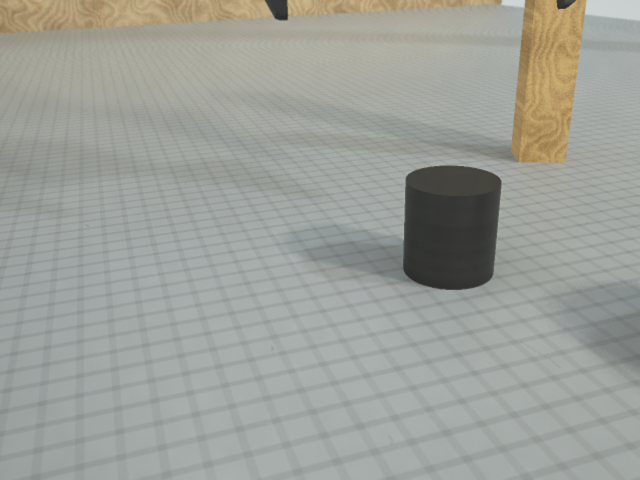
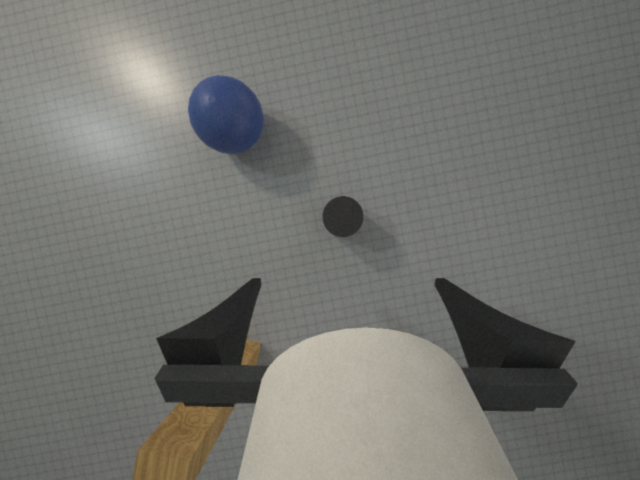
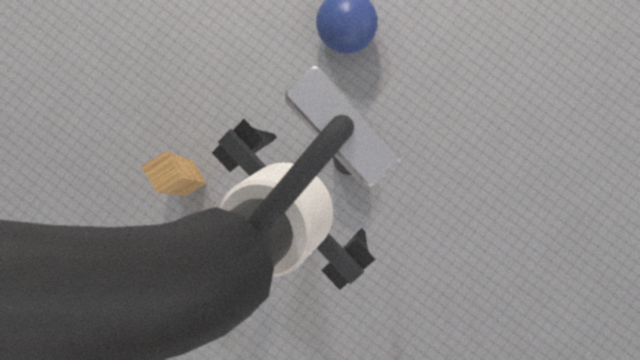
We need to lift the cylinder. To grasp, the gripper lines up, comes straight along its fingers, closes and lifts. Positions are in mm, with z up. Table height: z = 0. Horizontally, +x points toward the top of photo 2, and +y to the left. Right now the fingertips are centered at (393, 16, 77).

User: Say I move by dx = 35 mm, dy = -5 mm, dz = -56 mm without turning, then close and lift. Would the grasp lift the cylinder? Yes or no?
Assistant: Yes

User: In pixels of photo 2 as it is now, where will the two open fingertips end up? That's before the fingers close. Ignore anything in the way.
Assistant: (286, 220) and (411, 219)

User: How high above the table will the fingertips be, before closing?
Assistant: 21 mm

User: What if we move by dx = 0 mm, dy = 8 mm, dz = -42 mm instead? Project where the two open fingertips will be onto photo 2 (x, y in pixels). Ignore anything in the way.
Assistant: (265, 269) and (399, 269)

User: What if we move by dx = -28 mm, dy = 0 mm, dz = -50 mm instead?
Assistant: (278, 305) and (406, 306)

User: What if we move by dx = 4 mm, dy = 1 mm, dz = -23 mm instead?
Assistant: (269, 268) and (419, 268)

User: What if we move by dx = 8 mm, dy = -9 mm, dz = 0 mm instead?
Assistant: (277, 266) and (451, 266)
